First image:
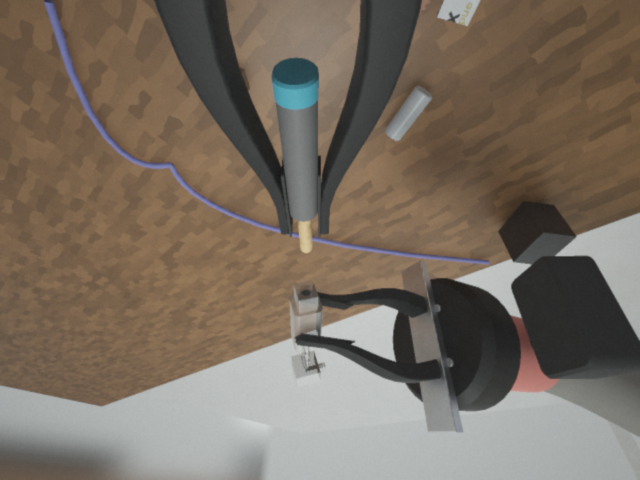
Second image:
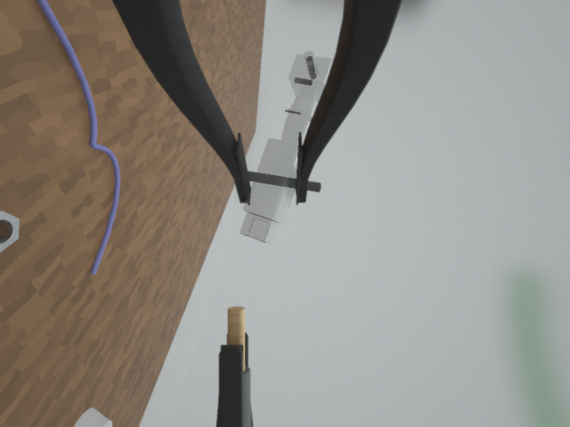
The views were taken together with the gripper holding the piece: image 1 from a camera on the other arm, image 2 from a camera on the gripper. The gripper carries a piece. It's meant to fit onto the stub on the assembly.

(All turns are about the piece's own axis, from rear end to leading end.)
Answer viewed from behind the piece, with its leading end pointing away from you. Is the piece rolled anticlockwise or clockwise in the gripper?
Clockwise
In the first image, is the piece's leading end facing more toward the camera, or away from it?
Toward
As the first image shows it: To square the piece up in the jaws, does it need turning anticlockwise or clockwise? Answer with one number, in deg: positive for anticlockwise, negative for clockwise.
-16
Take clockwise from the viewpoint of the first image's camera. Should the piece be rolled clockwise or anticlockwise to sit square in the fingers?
Clockwise
